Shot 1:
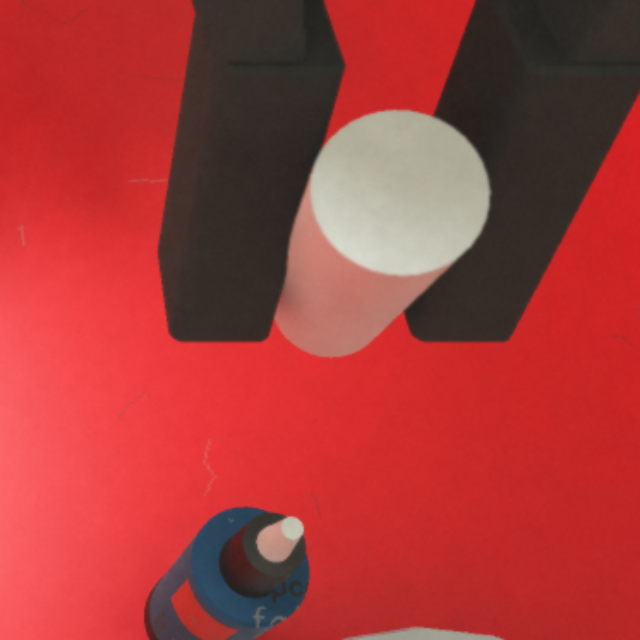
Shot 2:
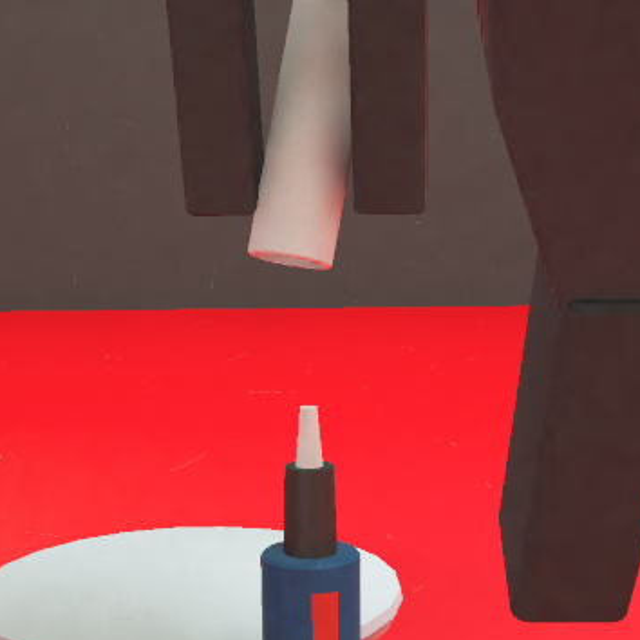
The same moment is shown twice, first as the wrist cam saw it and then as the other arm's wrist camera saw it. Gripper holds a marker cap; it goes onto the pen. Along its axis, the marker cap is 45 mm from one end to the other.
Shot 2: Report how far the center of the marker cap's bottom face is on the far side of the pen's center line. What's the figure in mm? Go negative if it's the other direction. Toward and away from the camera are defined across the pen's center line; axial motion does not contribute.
-18.5

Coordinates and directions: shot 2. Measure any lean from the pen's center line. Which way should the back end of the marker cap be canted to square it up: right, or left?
It should be canted left.

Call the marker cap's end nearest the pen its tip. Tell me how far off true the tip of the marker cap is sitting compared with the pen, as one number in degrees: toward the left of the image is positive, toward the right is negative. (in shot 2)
11°

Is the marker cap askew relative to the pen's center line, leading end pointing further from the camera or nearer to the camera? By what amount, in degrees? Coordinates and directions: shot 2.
11° nearer

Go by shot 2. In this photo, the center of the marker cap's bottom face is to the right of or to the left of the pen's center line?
left

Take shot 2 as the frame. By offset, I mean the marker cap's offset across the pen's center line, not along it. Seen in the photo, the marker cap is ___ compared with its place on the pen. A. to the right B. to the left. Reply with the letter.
B
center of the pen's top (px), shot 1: (292, 527)
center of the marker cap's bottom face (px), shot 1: (328, 301)
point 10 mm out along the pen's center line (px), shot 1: (313, 508)
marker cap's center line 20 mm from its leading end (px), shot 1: (352, 263)
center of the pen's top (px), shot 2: (308, 406)
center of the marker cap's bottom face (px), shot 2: (289, 260)
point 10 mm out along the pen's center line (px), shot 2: (307, 343)
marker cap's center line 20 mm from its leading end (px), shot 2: (315, 118)
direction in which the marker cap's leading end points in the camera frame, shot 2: [-0.18, 0.98, 0.04]
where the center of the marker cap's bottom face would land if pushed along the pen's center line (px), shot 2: (292, 430)
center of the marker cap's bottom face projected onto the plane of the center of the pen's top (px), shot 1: (277, 376)
